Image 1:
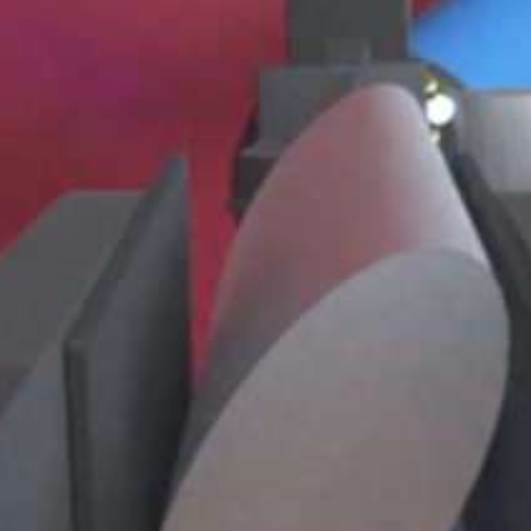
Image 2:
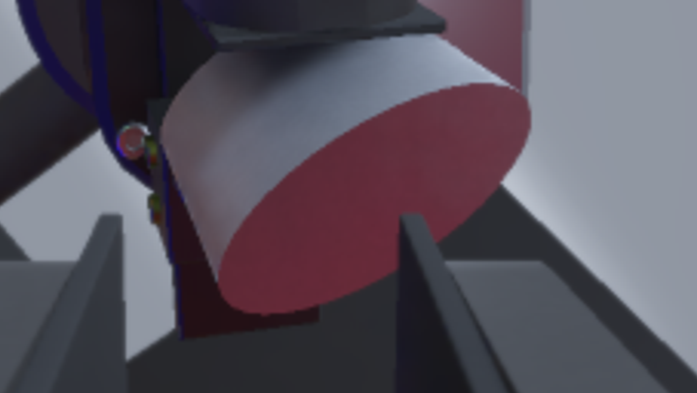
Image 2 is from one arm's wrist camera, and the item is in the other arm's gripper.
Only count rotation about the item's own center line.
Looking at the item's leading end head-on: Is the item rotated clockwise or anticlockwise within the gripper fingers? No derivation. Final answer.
anticlockwise
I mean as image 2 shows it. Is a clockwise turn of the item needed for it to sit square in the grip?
yes
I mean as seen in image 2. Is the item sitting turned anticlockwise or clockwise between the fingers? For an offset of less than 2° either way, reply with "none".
anticlockwise
